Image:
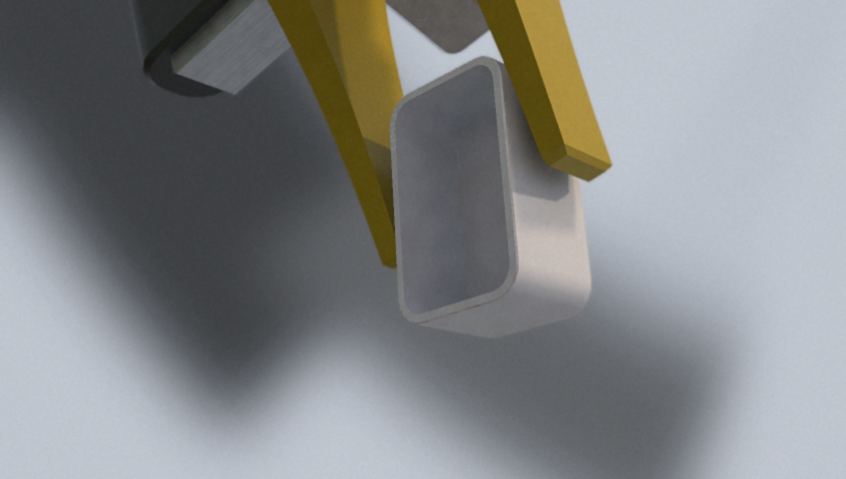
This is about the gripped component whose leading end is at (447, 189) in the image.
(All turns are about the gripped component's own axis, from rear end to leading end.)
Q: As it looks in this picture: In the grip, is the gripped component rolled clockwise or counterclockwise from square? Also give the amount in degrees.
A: 14° clockwise
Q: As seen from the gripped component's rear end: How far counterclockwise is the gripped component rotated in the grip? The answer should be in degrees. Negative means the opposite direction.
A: 14
